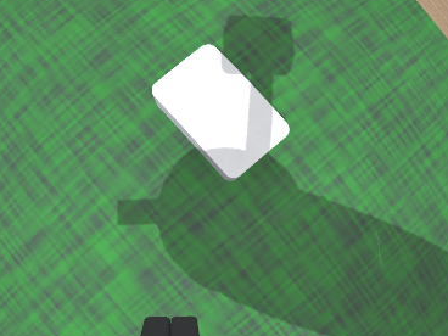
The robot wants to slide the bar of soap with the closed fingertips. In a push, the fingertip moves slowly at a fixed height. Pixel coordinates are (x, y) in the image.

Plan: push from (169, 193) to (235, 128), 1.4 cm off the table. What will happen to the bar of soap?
It slides, and turns counterclockwise by about 30° (seen from above).
